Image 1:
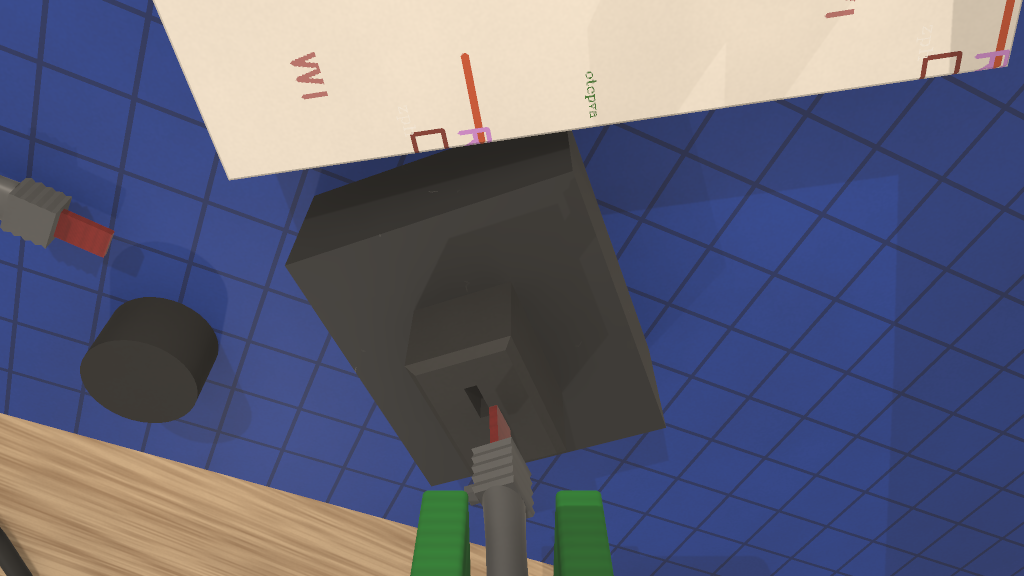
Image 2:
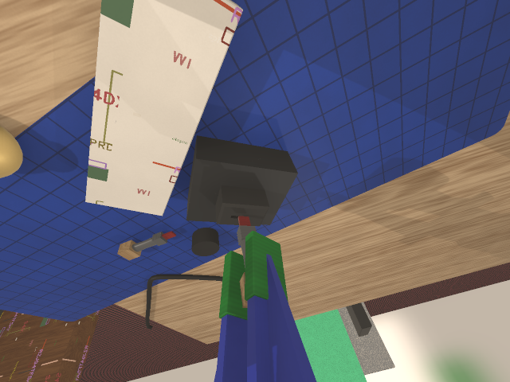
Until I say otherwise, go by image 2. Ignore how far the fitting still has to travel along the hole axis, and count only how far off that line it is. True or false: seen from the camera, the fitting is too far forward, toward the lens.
True
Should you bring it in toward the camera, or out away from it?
Out away from it
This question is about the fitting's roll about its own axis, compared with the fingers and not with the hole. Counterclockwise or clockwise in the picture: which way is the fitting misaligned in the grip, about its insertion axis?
counterclockwise
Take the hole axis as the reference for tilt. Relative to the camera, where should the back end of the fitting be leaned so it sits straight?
Away from the camera
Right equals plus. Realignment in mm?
-4 mm
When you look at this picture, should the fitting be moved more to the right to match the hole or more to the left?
left
